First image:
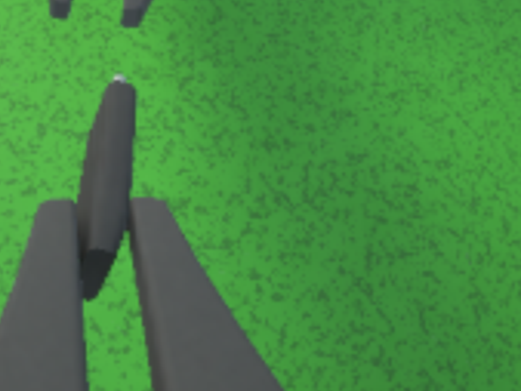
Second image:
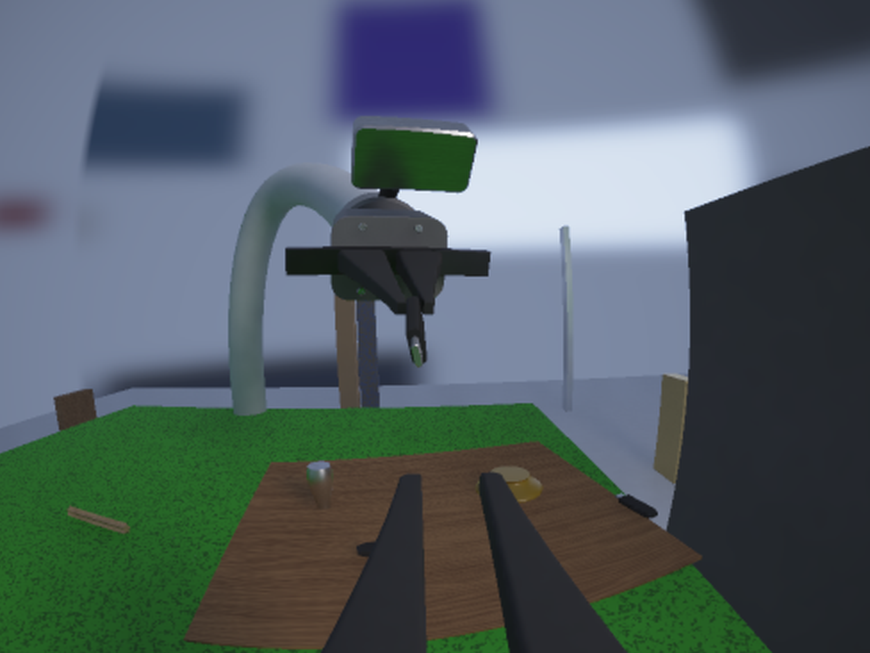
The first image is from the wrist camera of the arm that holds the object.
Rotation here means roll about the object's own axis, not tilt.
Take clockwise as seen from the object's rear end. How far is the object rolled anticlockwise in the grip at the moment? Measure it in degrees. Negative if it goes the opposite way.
-16

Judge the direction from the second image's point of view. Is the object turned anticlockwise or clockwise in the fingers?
Anticlockwise

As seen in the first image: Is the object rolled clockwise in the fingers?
Yes

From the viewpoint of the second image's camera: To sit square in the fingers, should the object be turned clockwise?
Yes

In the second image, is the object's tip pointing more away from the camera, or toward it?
Toward
